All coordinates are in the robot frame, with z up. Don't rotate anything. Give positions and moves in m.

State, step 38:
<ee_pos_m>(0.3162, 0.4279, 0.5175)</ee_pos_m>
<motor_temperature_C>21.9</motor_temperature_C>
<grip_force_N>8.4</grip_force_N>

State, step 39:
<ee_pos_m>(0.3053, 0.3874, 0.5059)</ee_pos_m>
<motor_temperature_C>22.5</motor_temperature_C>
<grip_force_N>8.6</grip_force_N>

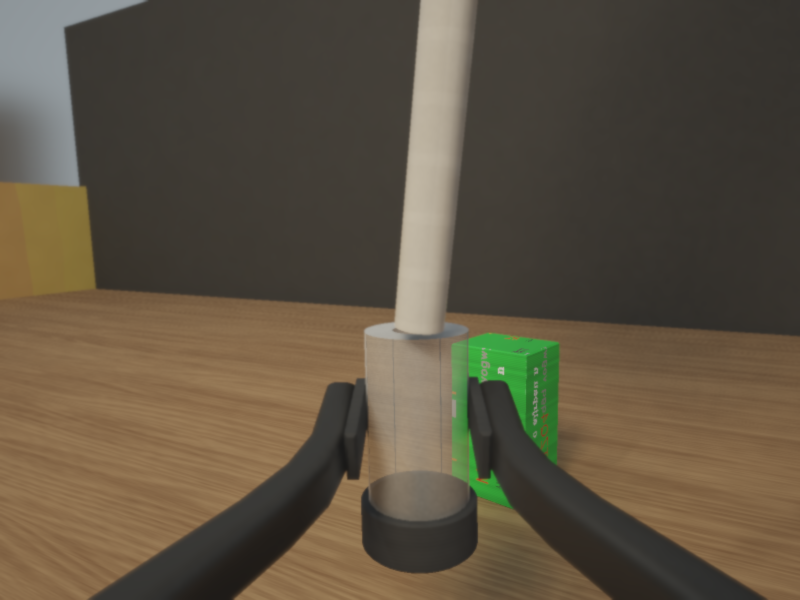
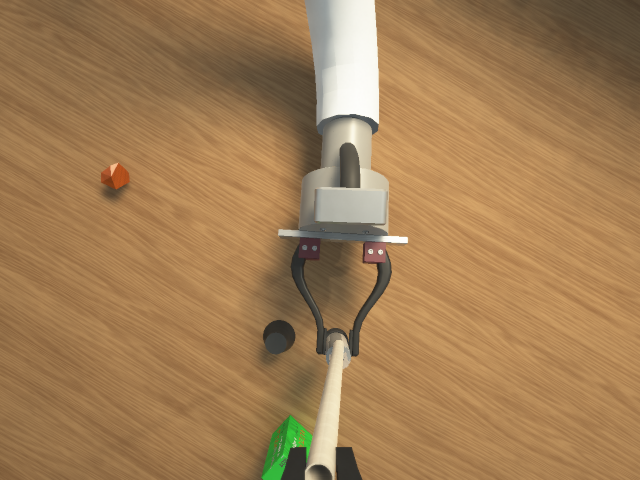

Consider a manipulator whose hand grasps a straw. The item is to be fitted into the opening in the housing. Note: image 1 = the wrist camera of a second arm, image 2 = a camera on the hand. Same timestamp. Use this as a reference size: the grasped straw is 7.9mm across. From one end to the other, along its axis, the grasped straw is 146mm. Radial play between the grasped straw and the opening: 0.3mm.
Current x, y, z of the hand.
(0.3053, 0.3874, 0.5059)
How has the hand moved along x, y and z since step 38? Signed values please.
(-0.0109, -0.0405, -0.0116)
